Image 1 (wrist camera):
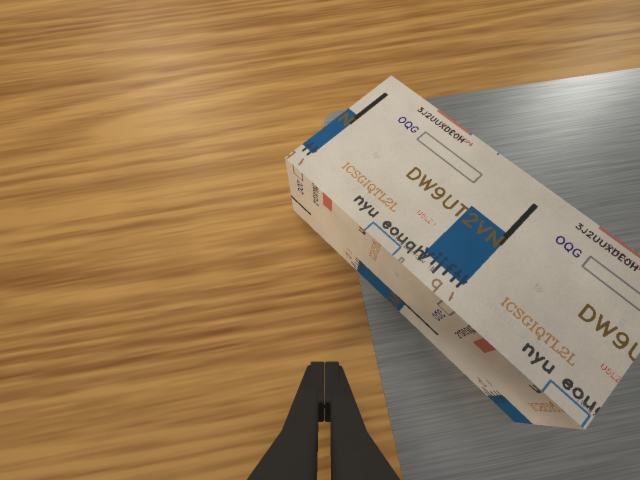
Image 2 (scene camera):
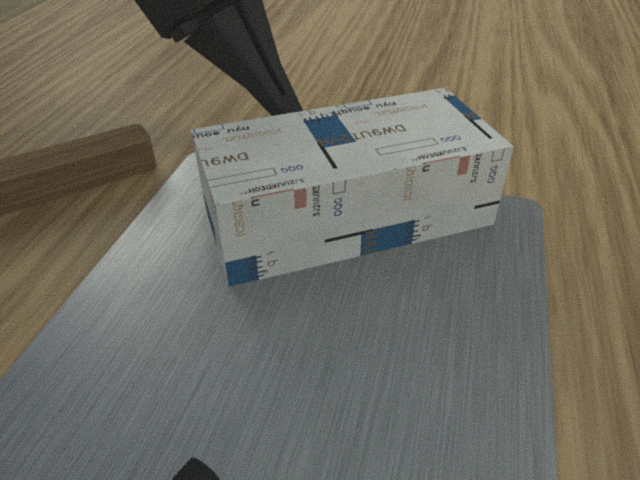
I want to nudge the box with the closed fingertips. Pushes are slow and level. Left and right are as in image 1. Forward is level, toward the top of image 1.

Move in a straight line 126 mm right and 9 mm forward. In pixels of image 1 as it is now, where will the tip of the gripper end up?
(590, 350)

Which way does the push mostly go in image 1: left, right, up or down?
right

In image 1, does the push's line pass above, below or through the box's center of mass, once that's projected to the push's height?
Below it

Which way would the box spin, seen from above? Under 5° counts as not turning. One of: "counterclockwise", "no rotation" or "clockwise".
counterclockwise
